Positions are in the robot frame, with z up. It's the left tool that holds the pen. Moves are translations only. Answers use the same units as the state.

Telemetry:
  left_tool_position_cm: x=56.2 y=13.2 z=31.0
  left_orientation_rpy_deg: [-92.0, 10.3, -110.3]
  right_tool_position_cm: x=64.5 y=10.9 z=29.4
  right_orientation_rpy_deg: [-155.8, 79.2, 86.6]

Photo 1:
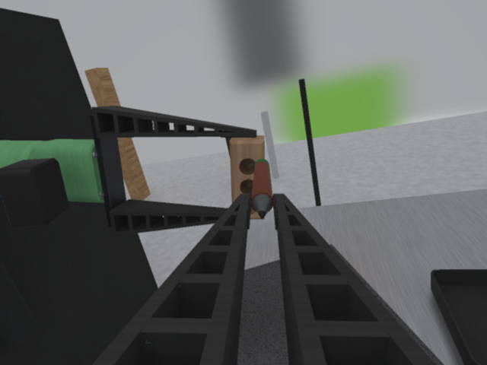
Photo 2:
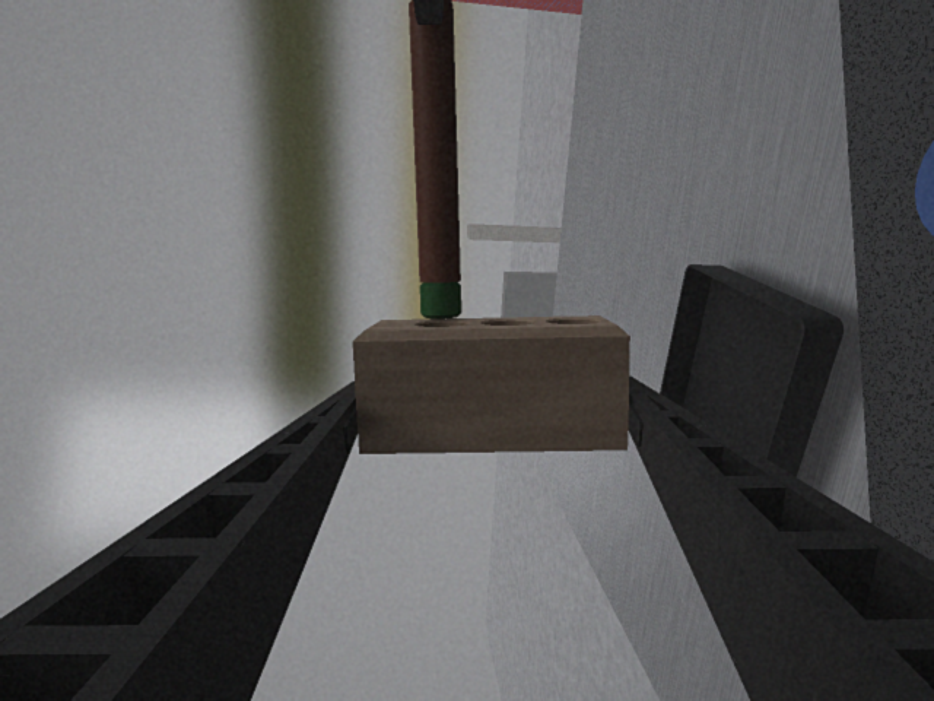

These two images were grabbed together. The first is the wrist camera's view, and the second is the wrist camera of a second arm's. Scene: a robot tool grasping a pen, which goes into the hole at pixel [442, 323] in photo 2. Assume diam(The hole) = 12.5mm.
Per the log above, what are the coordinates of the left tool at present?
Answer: x=56.2 y=13.2 z=31.0
